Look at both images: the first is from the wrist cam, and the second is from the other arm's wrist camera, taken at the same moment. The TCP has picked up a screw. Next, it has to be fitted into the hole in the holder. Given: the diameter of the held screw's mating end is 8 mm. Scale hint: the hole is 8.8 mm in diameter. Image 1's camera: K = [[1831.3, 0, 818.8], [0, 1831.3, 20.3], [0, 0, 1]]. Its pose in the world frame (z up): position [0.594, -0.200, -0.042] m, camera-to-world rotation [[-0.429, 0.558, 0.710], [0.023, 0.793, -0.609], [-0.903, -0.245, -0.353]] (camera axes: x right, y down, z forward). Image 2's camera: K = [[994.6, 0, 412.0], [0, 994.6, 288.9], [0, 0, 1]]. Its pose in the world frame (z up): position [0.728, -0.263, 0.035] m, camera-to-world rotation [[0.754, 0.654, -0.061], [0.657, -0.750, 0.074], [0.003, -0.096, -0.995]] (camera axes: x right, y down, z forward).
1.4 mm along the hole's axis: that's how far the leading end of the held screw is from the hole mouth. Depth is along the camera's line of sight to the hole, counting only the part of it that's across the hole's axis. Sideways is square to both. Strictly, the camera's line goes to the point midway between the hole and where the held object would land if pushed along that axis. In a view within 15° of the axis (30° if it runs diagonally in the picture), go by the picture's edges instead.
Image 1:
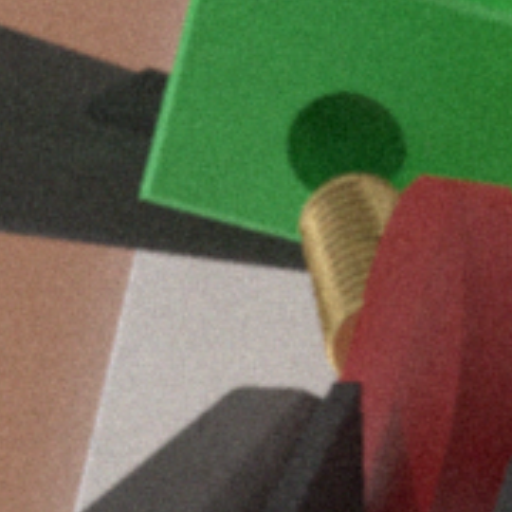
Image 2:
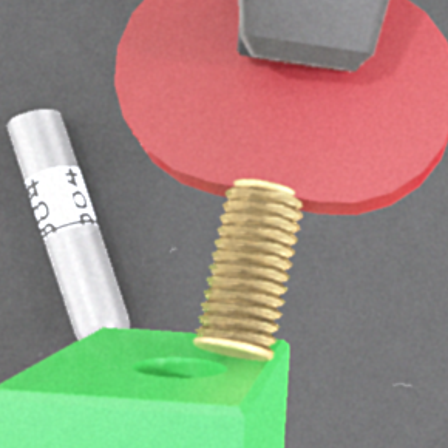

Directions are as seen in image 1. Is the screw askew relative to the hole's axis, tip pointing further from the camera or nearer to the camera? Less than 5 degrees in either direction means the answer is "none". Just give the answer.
none
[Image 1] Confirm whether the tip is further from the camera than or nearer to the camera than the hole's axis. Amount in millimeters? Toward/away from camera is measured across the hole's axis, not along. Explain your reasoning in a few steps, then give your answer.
Image 1: tip at [354, 218], hole at [346, 148]
Image 2: tip at [232, 352], hole at [179, 367]
Let g be the gap along the axis, d the offset away from image 1's camera, and s the offset to the right in image 1
s ≈ 3.0 mm
In image 1 it looks 4.2 mm out along the axis: 0.35 g + 0.94 d - 0.03 s = 4.2
In image 2 it looks 1.6 mm out along the axis: 0.98 g - 0.09 d + 0.2 s = 1.6
Solving: g = 1.4 mm, d = 4.0 mm
Answer: 4.0 mm further
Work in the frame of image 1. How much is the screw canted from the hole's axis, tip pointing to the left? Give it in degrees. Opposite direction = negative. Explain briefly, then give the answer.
Tip at [354, 218]
30 mm back along its center line: [420, 471]
If it were straight, that would be at [262, 396]
The difference has a component of 176.7 px to the right
At about 17.05 px/mm, that's 176.7 / 17.05 = 10.4 mm
Its back end leans asin(10.4 / 30) = 20° that way, so its tip points to the left
Answer: 20
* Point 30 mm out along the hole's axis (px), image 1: [251, 307]
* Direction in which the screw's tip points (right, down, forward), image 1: [-0.34, -0.42, 0.84]
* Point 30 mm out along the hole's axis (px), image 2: [194, 44]
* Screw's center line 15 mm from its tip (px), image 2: [264, 205]
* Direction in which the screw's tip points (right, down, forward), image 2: [-0.17, 0.96, -0.21]
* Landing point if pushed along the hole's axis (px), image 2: [231, 366]
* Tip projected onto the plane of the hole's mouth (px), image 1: [357, 212]
